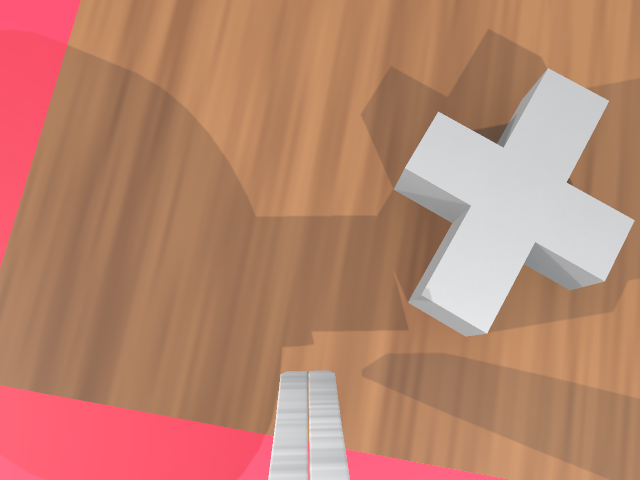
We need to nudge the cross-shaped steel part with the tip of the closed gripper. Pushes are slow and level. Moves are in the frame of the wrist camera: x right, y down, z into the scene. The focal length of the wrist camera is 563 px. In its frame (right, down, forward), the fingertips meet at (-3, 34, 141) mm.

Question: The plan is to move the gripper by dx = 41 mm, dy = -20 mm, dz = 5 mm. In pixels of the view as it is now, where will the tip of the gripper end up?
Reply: (465, 296)

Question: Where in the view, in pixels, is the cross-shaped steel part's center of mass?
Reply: (506, 203)

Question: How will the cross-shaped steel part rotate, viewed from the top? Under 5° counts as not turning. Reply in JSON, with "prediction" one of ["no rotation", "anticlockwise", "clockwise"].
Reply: {"prediction": "anticlockwise"}
